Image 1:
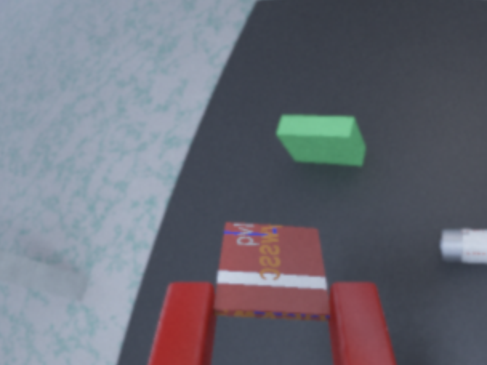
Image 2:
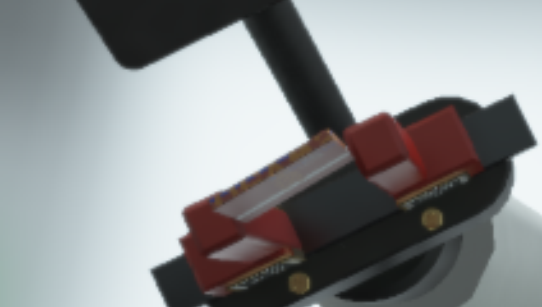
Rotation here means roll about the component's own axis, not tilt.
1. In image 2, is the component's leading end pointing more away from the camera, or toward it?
toward
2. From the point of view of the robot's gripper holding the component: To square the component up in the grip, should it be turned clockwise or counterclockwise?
counterclockwise
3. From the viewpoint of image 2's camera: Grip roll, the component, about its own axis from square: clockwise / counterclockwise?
counterclockwise
